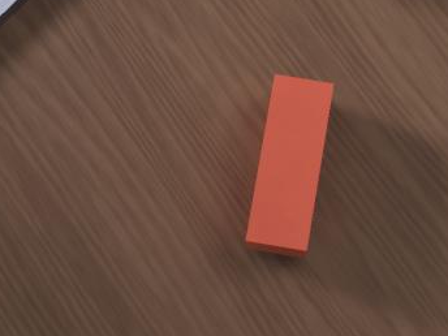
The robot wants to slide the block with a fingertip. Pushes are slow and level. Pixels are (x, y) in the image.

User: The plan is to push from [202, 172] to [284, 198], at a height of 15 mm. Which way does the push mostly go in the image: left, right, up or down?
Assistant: right

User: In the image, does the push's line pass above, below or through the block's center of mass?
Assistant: Below it

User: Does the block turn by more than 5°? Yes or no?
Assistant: Yes
